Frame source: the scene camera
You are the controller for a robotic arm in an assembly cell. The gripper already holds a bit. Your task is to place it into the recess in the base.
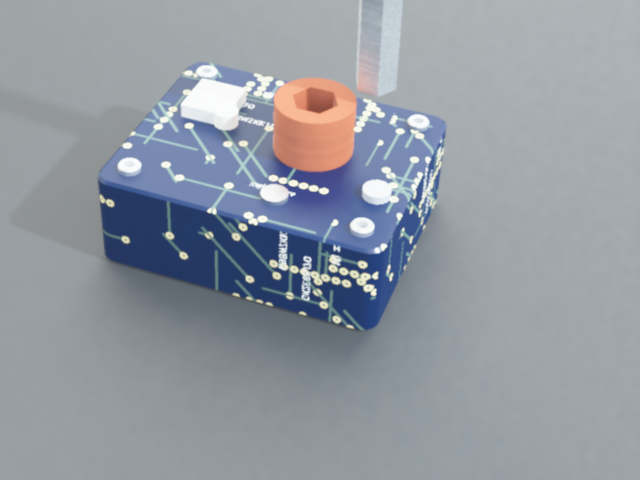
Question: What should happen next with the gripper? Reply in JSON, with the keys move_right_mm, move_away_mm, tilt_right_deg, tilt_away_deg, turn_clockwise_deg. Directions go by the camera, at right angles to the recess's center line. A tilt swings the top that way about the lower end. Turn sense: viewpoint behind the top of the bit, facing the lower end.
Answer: {"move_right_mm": -11.6, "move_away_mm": -2.3, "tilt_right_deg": 1, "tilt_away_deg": 4, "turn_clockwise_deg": -8}
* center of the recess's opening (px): [315, 100]
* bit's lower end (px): [375, 85]
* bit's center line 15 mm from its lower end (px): [379, 20]
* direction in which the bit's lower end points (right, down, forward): [-0.02, 0.71, 0.70]
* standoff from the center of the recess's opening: 2.8 mm
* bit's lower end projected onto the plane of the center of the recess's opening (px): [374, 97]
